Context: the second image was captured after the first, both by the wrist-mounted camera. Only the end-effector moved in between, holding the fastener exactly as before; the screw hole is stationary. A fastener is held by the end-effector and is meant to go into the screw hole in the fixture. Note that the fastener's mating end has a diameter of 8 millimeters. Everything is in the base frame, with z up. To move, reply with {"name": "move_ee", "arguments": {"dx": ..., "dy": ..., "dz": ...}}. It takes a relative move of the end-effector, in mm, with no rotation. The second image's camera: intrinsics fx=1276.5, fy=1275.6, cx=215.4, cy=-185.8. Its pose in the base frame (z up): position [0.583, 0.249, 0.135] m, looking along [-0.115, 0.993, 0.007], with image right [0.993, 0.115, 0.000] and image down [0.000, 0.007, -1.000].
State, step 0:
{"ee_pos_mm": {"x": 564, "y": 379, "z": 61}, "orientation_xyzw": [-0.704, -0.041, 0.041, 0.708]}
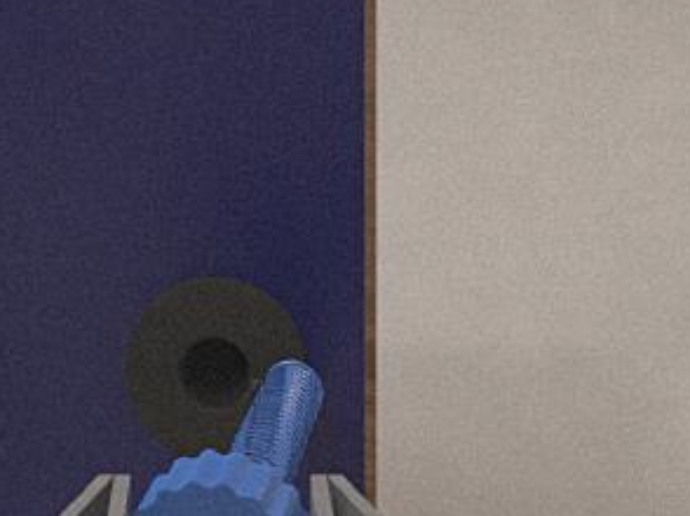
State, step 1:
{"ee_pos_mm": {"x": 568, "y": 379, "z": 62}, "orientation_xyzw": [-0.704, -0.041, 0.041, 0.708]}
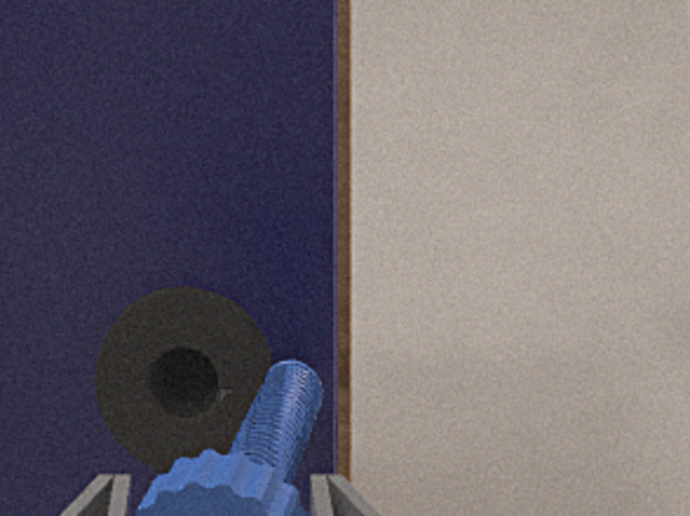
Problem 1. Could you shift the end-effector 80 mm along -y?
{"name": "move_ee", "arguments": {"dx": 0, "dy": -80, "dz": 0}}
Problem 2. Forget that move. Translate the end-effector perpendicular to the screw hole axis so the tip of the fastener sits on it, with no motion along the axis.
{"name": "move_ee", "arguments": {"dx": -15, "dy": 0, "dz": -2}}
